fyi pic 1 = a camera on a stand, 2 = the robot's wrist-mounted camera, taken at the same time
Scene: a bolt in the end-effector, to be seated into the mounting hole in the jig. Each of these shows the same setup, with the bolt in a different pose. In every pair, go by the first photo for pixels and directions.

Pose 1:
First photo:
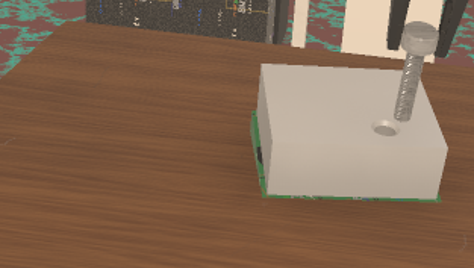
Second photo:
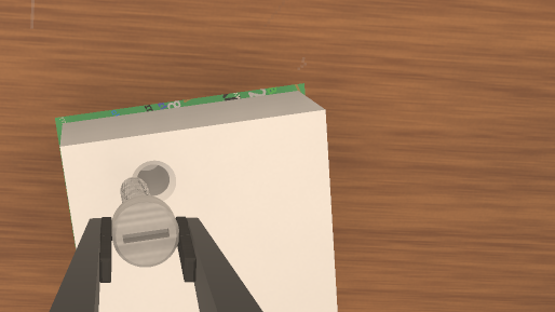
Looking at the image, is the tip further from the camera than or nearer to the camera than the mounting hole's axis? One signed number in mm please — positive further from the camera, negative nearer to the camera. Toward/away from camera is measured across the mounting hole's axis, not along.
0.8
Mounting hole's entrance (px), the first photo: [385, 128]
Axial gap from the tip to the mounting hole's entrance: 4.9 mm

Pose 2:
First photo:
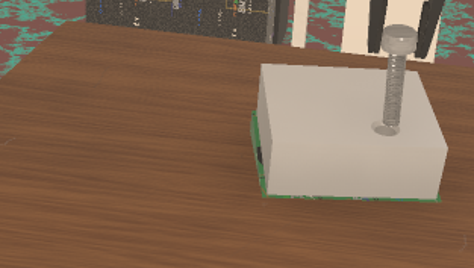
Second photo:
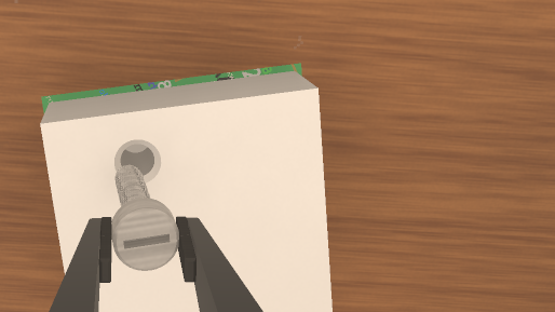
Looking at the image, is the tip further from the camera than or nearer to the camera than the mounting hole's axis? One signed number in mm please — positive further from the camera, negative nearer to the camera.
3.5
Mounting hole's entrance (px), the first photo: [385, 128]
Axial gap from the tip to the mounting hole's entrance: 0.4 mm
